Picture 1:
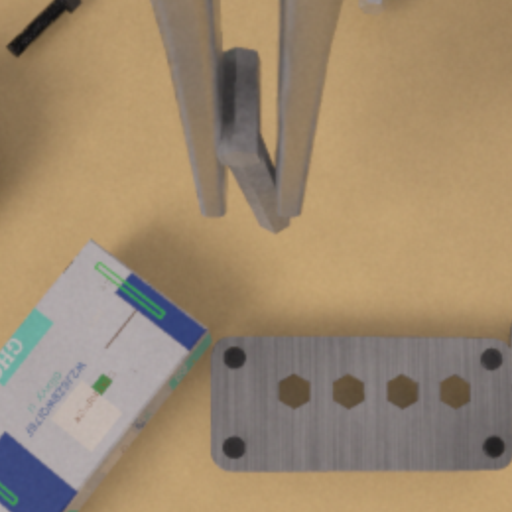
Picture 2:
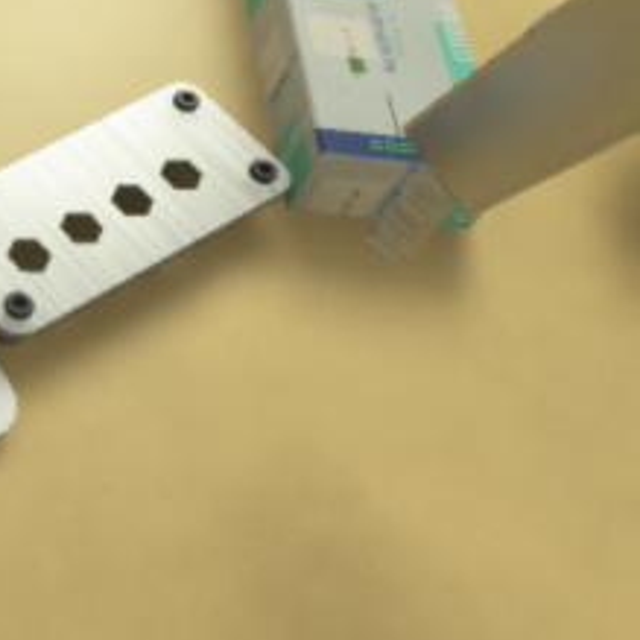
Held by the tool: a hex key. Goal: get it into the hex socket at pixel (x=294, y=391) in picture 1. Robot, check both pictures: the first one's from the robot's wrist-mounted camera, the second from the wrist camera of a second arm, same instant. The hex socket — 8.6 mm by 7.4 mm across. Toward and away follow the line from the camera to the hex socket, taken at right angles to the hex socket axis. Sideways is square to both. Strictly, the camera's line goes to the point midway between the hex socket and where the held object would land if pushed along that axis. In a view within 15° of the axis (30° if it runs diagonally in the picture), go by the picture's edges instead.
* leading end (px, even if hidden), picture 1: [275, 218]
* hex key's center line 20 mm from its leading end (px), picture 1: [262, 188]
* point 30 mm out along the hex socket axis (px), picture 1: [299, 372]
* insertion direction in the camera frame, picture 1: [0.00, 0.09, 1.00]
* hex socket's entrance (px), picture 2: [181, 174]
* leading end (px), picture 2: [386, 247]
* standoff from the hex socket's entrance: 17.4 mm
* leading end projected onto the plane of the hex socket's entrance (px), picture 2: [341, 302]
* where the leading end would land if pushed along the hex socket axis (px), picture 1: [274, 241]

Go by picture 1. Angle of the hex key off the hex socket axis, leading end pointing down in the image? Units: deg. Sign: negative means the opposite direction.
-1

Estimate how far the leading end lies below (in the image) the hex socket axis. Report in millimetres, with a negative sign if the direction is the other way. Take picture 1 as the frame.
-35.9

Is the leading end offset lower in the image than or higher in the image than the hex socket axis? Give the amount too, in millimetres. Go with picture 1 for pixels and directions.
35.9 mm higher

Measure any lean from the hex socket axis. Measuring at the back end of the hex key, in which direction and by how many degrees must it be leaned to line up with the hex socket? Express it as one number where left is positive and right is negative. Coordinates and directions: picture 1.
-9°

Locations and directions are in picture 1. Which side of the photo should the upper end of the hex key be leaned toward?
The right.

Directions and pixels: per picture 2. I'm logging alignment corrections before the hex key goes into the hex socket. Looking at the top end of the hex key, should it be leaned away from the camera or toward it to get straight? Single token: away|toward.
toward

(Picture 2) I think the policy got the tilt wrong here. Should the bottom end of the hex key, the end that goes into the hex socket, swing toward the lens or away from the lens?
away
